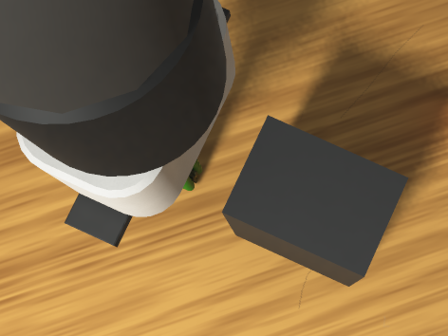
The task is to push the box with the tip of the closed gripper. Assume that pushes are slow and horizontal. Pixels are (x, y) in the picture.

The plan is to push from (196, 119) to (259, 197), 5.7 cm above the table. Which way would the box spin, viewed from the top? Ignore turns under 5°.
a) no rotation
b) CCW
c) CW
b
